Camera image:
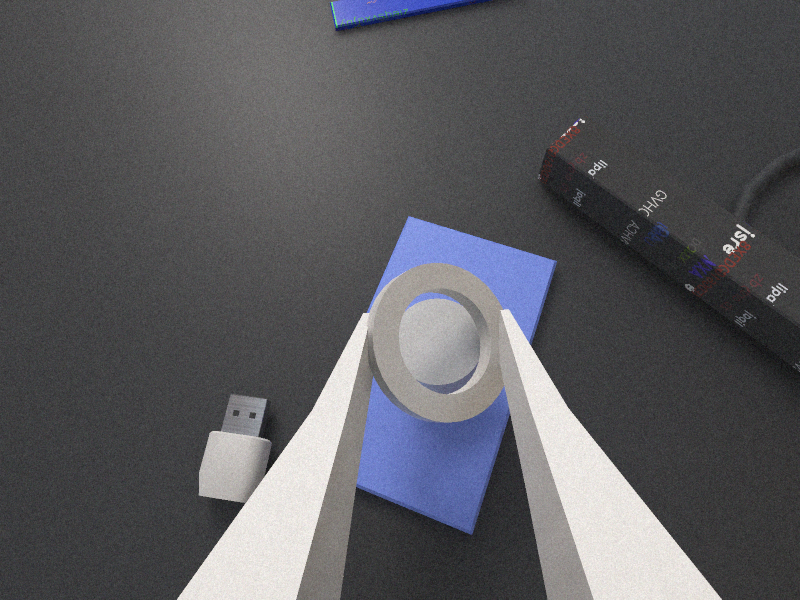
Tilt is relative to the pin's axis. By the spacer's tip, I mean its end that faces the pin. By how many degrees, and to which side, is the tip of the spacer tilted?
29° to the left

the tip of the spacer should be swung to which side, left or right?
right

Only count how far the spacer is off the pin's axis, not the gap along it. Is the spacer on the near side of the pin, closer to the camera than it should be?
Yes

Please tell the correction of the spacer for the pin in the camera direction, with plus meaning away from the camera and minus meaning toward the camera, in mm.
+4.1 mm

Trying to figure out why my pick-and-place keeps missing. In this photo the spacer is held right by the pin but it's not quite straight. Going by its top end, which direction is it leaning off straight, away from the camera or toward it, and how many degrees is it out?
Toward the camera, 8°
